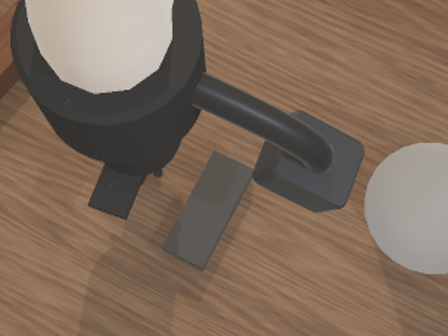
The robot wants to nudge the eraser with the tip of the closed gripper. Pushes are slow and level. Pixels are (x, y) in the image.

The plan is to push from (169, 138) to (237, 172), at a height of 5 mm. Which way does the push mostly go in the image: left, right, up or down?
right

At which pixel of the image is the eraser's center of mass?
(208, 210)

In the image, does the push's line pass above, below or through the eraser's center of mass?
Above it

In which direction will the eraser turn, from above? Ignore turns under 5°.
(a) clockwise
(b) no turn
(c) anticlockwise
a
